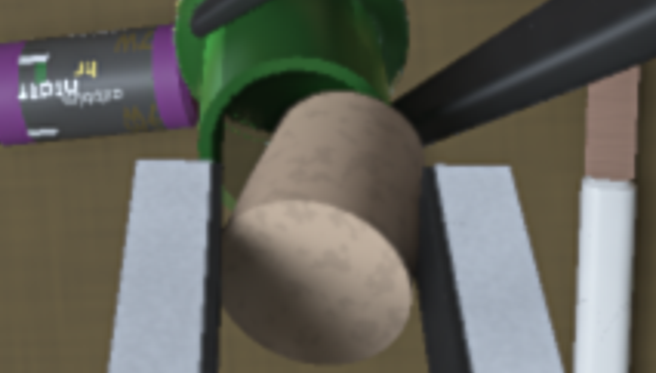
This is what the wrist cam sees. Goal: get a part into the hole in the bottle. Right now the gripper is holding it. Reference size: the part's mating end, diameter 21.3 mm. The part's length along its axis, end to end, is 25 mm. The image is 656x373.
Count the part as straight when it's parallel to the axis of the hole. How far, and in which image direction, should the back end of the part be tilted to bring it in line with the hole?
14° to the right

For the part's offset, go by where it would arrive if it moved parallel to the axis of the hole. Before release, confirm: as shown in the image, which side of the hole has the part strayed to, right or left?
Right

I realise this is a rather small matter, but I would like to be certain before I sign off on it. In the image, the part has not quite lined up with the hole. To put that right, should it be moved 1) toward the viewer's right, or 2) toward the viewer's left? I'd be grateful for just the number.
2

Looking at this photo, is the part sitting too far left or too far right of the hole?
It's sitting too far right.

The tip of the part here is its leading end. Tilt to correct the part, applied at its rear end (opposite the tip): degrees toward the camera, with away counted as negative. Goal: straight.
4°

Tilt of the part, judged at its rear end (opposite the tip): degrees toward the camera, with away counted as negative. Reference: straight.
-4°

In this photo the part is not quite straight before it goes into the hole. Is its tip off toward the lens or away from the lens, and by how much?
Toward the lens, 4°
